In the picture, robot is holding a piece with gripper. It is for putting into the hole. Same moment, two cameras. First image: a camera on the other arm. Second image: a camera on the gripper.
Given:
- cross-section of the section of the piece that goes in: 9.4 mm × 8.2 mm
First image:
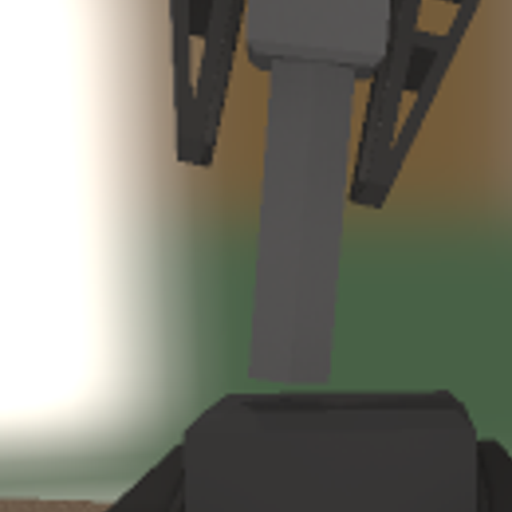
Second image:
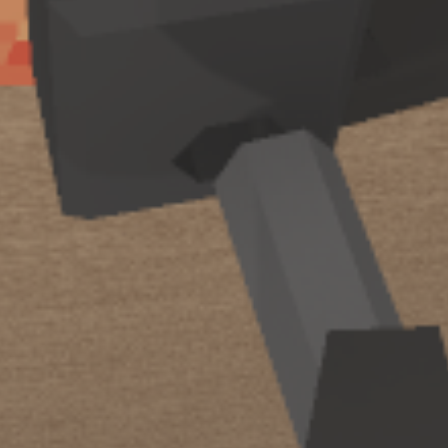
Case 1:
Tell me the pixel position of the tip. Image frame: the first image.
(288, 379)
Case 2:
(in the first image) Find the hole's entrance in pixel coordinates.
(280, 403)
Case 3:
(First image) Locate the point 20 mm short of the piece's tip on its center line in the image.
(304, 180)
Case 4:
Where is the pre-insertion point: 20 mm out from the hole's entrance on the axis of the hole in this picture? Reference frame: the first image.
(275, 208)
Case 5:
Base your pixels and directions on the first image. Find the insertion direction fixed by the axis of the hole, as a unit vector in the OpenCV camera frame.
[0.01, 0.98, 0.17]
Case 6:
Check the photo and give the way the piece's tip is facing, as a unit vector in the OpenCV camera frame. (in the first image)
[-0.09, 0.98, 0.17]
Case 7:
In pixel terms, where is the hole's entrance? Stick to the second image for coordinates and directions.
(233, 150)
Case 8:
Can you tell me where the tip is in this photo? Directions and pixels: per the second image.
(274, 168)
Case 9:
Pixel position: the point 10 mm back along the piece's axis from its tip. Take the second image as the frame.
(314, 280)
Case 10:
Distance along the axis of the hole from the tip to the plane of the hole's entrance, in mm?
2.7 mm
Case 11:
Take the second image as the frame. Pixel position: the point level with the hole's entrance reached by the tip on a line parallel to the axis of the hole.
(265, 137)
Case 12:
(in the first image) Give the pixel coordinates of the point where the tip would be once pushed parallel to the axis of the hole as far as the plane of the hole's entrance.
(289, 405)
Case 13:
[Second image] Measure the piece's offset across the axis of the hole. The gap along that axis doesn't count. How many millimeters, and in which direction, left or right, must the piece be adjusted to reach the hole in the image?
2.6 mm, left
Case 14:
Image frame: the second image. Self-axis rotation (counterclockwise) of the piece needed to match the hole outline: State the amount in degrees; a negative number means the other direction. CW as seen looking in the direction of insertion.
-5.5
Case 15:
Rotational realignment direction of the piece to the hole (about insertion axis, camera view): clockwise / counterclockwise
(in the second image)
clockwise
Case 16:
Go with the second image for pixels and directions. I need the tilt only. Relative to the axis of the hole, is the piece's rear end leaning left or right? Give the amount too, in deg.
1.5° right
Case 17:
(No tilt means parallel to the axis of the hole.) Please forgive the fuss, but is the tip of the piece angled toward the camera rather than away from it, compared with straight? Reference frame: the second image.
No
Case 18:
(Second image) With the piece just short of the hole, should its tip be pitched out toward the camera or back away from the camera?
Out toward the camera
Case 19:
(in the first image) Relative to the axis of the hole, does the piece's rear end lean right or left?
Right
